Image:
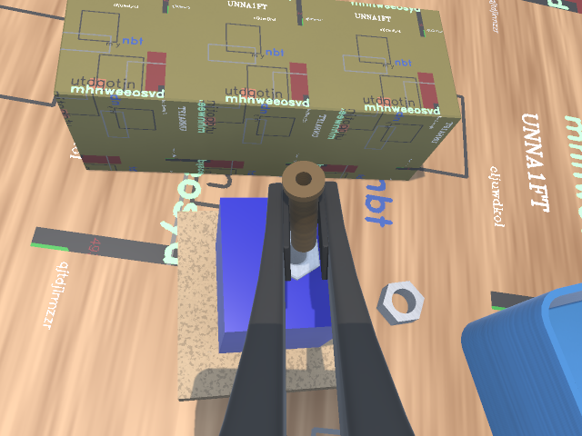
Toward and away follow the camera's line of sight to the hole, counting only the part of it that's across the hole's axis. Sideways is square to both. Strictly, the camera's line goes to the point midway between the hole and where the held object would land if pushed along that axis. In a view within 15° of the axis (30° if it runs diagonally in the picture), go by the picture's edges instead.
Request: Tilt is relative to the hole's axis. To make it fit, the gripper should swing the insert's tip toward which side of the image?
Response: Left
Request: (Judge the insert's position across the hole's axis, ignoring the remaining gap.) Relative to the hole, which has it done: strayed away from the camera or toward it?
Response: toward
